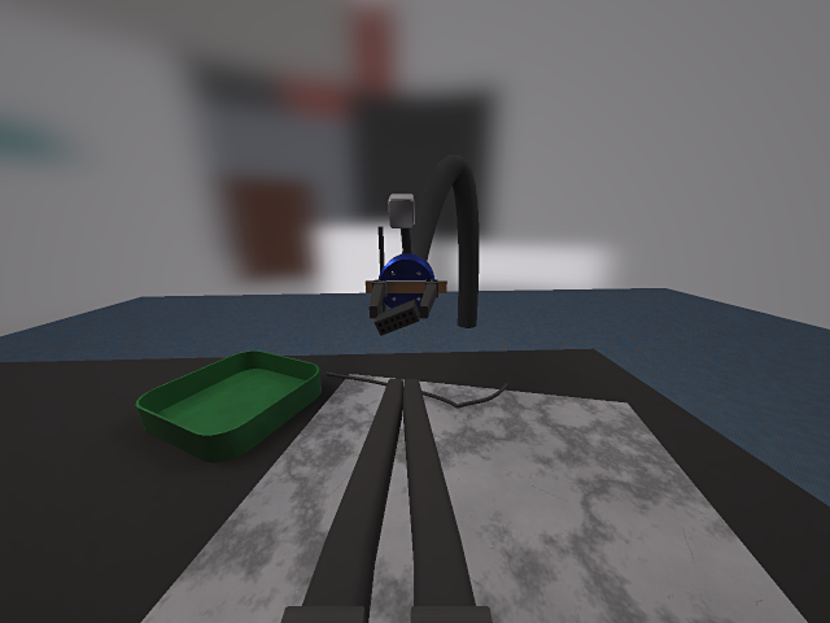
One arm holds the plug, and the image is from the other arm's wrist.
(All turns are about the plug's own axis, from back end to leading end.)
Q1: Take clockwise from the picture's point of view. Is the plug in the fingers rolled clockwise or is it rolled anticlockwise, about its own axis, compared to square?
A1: anticlockwise
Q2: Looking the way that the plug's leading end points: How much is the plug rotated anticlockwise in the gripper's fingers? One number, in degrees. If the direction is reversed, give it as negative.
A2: -23
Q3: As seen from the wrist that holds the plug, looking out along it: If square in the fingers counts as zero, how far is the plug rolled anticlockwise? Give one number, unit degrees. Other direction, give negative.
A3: -23
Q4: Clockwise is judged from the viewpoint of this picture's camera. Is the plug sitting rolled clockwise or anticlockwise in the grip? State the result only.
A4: anticlockwise
